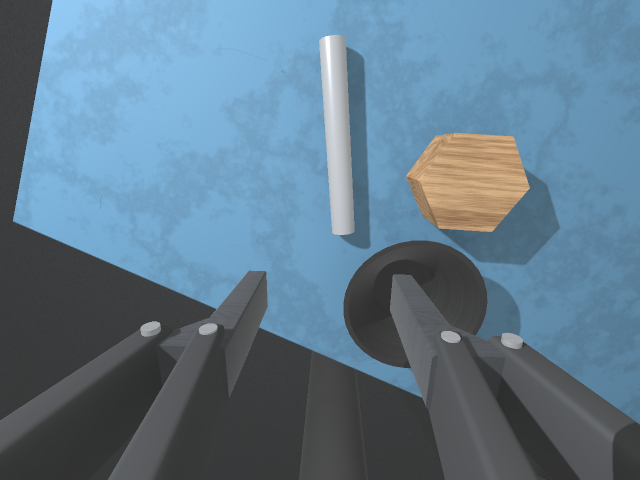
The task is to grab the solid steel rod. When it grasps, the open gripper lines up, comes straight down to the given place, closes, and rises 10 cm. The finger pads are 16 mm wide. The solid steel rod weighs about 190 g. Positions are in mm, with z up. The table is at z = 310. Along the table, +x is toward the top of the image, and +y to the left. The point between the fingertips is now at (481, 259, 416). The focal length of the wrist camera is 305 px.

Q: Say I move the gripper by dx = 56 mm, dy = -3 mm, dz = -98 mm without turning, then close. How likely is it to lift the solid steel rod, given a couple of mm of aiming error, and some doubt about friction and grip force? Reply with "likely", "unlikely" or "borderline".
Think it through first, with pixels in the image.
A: Open fingertips: (297, 149) and (373, 150)
Their height above the table: 9 mm
Way in: clear.
The fingers overlap it by 8 mm from their tips.
Width at the pads: 16 mm
Once gripped, the pads press on it about 5° from head-on.
Weight: about 190 g
Center of mass: (338, 143), 4 mm horizontally from the middle of where it's gripped
The pads can hold that.
Answer: likely
